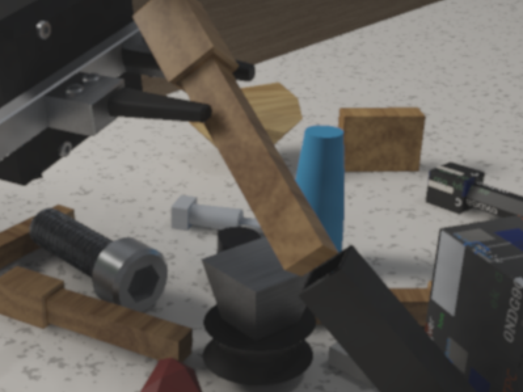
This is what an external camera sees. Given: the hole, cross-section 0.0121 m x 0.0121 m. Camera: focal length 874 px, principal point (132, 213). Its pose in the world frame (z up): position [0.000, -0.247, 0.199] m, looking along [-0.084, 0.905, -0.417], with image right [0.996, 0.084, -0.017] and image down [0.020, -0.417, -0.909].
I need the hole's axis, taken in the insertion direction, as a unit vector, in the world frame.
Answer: [0.66, -0.22, -0.72]
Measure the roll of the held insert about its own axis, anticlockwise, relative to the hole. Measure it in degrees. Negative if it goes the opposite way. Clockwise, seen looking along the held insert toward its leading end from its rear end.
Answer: +14
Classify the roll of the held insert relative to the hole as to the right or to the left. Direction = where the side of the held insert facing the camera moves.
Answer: right
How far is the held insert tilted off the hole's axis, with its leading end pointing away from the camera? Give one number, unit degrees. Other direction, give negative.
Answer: -31
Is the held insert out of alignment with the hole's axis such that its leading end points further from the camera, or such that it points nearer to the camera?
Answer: nearer
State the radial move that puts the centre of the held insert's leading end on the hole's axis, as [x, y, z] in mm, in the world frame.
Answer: [0.6, 19.2, -5.5]
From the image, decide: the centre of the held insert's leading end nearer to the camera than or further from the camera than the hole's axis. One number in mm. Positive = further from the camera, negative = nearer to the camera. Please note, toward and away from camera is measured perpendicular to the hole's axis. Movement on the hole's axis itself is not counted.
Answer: -19.9
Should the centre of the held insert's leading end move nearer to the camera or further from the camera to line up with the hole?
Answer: further
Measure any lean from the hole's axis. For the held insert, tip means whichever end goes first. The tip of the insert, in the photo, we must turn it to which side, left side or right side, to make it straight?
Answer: right
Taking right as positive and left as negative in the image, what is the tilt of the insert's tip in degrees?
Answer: -10°
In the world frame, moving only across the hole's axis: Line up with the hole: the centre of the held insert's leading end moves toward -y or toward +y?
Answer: +y
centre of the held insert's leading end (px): (311, 261)
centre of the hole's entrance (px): (324, 268)
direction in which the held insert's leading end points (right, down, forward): [0.39, 0.81, -0.45]
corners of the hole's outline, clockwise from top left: (313, 269), (346, 248), (337, 267), (302, 289)
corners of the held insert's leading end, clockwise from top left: (284, 270), (322, 245), (338, 252), (301, 276)
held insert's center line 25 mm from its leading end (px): (266, 182)
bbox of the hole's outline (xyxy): [302, 248, 346, 289]
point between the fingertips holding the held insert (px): (231, 92)
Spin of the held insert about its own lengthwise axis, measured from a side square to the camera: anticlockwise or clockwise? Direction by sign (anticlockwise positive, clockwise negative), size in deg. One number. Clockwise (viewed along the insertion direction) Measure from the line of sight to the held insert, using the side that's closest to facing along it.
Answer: -14
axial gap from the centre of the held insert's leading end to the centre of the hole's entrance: 8.2 mm
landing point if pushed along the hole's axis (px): (332, 285)
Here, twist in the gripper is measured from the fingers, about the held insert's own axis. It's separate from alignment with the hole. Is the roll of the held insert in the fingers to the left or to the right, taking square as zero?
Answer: right
